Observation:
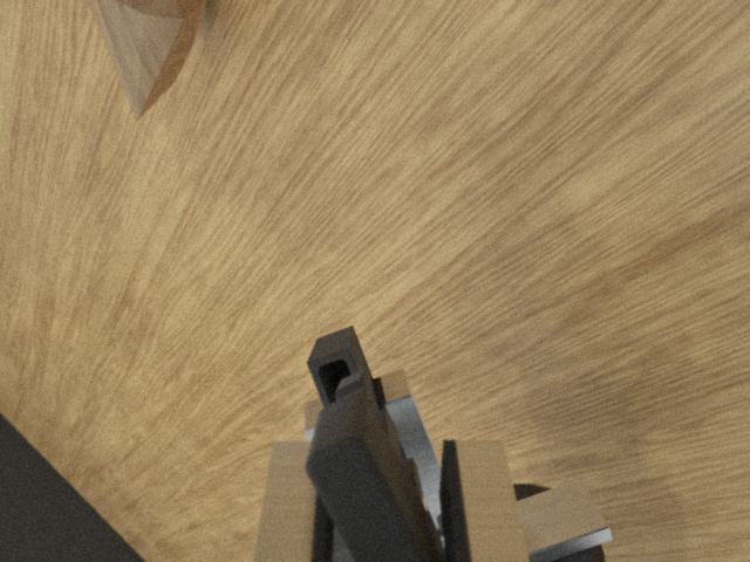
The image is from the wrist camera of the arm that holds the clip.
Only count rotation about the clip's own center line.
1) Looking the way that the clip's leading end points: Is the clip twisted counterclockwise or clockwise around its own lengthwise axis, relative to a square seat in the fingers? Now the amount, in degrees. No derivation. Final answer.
27° counterclockwise

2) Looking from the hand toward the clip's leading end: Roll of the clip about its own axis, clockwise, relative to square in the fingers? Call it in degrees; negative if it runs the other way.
-27

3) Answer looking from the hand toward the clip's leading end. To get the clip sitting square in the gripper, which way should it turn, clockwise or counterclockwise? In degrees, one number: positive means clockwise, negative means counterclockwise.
27
